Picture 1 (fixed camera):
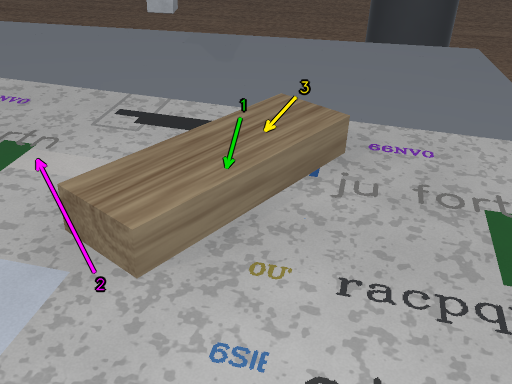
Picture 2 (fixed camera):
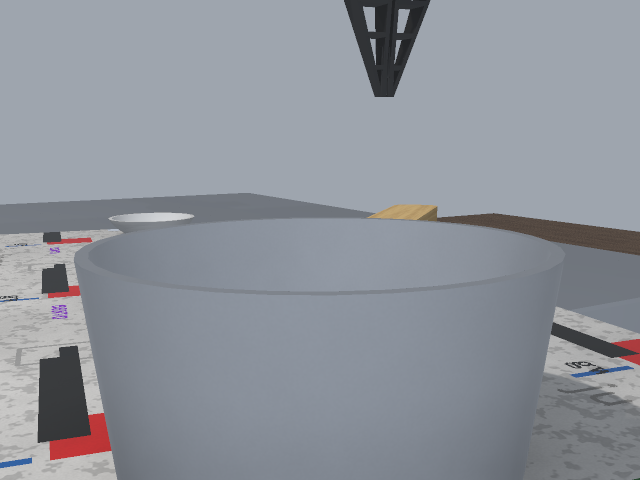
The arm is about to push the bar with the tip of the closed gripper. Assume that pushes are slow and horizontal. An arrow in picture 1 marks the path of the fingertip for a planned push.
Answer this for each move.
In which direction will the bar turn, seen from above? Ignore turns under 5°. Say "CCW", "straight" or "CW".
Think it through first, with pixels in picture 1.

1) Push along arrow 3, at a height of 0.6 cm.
Center of mass: (224, 165)
Path: (295, 97) to (265, 129)
The line of the push goes through the center of mass.
That leaves almost no lever to turn it.
Answer: straight
